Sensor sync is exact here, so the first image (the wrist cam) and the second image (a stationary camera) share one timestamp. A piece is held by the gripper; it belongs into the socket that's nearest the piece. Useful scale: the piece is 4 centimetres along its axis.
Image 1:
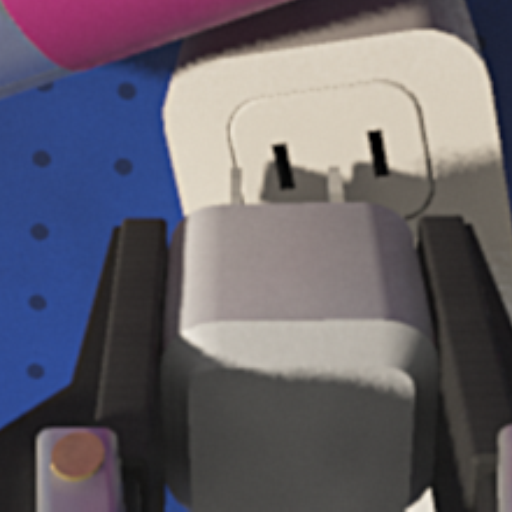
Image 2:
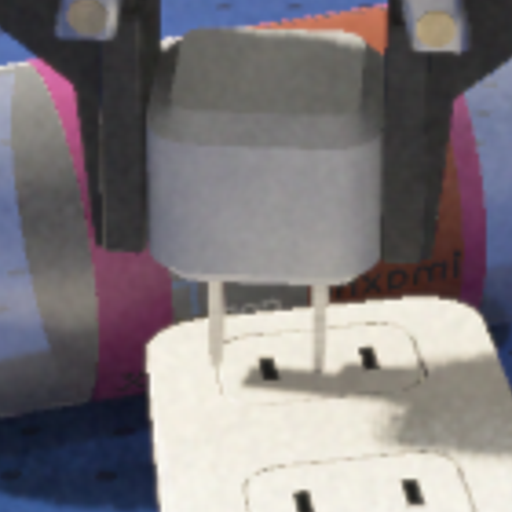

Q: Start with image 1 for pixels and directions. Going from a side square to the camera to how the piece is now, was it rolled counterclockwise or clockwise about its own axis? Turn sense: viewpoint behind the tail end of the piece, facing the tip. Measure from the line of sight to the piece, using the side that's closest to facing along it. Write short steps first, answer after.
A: Across its tip, its midline runs from x=230, y=185 to x=338, y=184
Square to the camera, that would run from x=230, y=187 to x=338, y=181
So it's rolled about 3° clockwise
So: Clockwise
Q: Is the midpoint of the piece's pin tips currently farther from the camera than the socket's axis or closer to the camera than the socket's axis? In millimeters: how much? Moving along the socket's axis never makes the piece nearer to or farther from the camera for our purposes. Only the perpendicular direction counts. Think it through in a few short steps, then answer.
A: Image 1: tip at x=284, y=184, socket at x=330, y=160
Image 2: tip at x=268, y=356, socket at x=318, y=363
Let g be the gap along the axis, d the offset away from image 1's camera, and s the offset to the right in image 1
s ≈ -6.0 mm
In image 1 it looks 3.1 mm out along the axis: 0.5 g + 0.87 d + 0.03 s = 3.1
In image 2 it looks 1.2 mm out along the axis: 0.9 g - 0.43 d - 0.04 s = 1.2
Solving: g = 2.3 mm, d = 2.5 mm
So: Farther, 2.5 mm
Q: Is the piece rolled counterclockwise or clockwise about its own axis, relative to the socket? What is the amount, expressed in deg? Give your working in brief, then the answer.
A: Across its tip, its midline runs from x=230, y=185 to x=338, y=184
Matched to the socket, that would run from x=231, y=193 to x=338, y=176
So it's rolled about 11° clockwise
So: Clockwise, 11°
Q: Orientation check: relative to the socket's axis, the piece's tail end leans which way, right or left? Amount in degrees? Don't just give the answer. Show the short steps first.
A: Tip at x=284, y=184
30 mm back along its center line: x=295, y=365
If it were straight, that would be at x=276, y=335
The difference has a component of 19.7 px right
At about 9.34 px/mm, that's 19.7 / 9.34 = 2.1 mm
Its tail end leans asin(2.1 / 30) = 4° that way, so its tip points left
So: Right, 4°
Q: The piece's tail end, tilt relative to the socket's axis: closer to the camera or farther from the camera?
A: Farther
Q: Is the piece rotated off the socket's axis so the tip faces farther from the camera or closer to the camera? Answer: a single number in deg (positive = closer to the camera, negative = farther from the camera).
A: 7
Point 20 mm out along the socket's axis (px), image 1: x=332, y=249
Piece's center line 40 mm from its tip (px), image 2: x=269, y=73
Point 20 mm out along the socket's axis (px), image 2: x=310, y=216
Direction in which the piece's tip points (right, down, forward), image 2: [-0.02, 0.86, 0.52]
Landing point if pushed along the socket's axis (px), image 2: x=269, y=372
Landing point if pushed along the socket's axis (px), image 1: x=285, y=175
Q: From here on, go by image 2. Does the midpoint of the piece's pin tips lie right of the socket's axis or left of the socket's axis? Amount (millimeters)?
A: Left, 6.2 mm
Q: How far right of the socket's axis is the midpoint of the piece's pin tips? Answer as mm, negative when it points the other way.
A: -6.2
